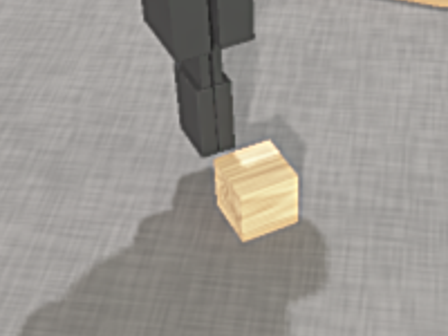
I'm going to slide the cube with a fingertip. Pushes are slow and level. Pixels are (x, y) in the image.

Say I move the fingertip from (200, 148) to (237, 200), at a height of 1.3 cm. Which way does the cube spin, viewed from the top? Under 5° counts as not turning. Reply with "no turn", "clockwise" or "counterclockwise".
counterclockwise

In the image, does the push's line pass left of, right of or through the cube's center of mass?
Left of it

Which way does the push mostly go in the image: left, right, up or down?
down
